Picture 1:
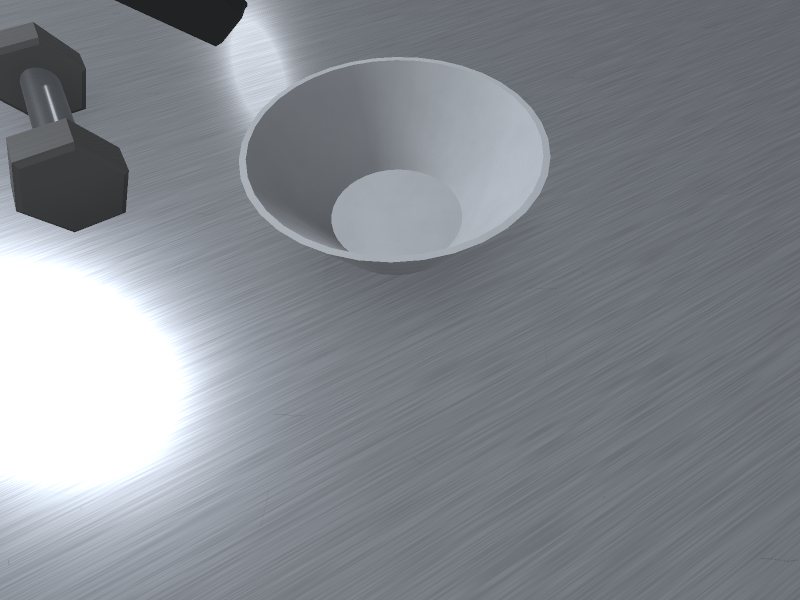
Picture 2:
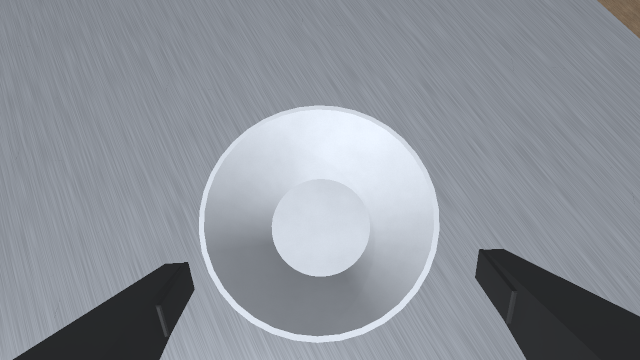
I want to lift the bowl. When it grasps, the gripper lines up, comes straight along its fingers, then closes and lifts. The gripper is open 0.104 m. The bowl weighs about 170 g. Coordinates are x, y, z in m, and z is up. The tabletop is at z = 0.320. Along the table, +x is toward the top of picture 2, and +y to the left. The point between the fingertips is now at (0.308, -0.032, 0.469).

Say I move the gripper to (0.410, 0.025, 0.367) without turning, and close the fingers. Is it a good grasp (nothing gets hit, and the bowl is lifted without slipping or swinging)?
No.

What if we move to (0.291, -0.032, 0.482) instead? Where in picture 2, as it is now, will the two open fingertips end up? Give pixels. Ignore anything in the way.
(167, 326) and (503, 313)

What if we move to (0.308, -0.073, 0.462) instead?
(304, 276) and (581, 264)

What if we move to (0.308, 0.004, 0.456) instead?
(118, 276) and (373, 266)
